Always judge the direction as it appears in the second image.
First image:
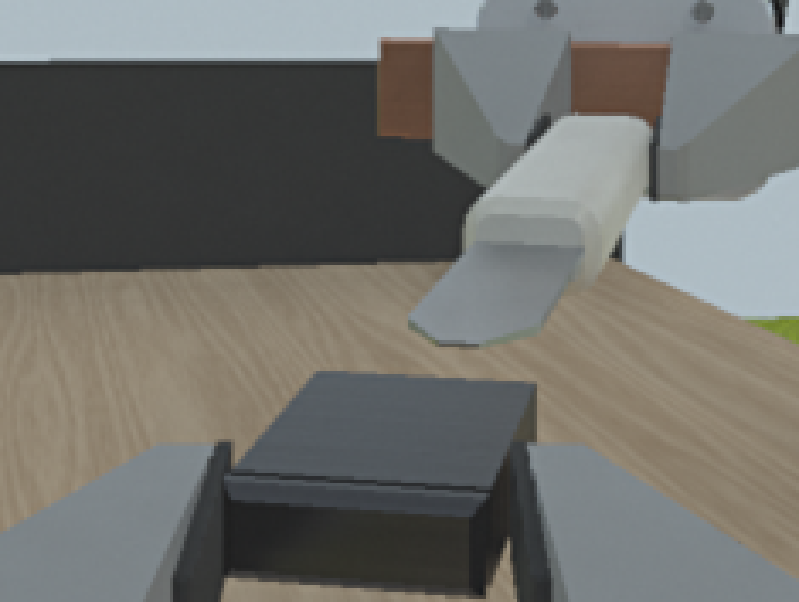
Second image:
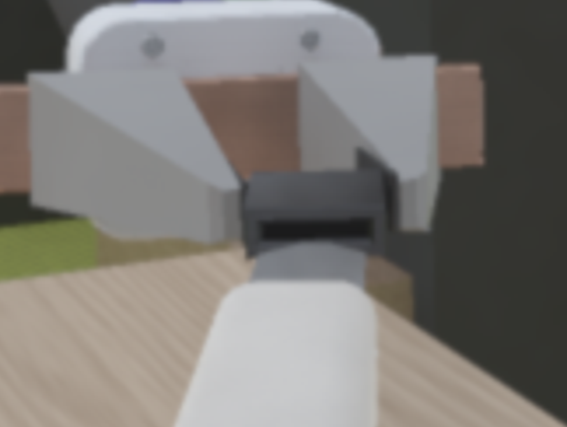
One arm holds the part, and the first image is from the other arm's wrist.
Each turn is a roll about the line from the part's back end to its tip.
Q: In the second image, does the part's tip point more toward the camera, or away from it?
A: away
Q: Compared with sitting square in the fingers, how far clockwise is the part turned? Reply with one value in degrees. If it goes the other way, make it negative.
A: 0
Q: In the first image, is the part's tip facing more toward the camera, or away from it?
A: toward
